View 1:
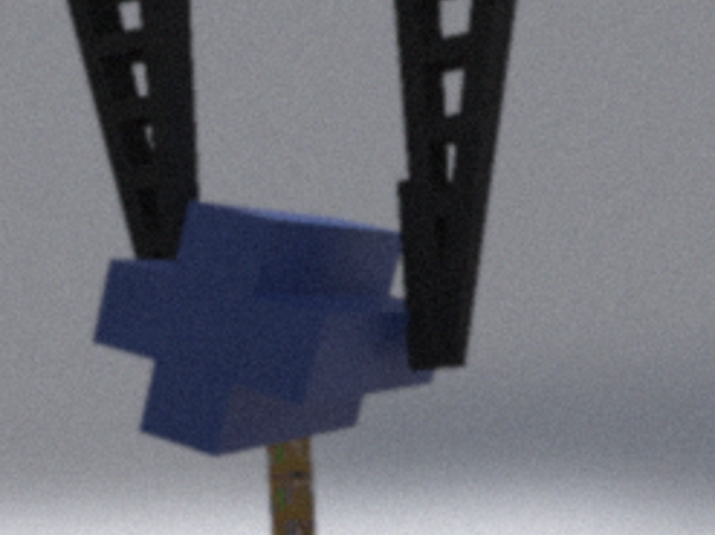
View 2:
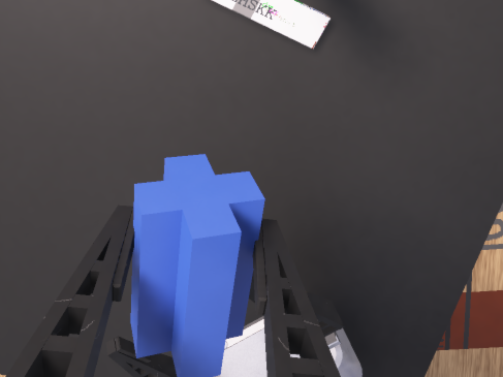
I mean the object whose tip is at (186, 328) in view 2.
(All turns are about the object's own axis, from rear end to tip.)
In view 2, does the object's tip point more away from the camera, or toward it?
away

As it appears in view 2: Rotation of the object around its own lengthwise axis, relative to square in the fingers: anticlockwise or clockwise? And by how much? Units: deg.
19° anticlockwise
